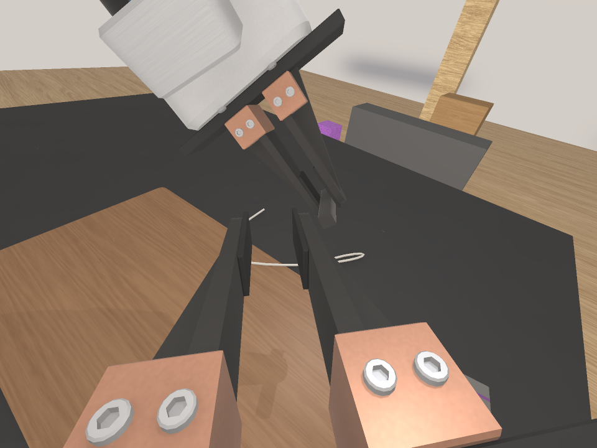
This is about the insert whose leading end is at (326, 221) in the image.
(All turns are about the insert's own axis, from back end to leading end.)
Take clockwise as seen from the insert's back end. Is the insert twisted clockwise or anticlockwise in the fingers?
anticlockwise
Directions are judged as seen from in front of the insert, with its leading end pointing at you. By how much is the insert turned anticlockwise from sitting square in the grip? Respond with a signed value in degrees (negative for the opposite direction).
-7
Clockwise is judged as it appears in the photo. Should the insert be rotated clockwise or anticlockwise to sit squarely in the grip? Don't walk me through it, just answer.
anticlockwise
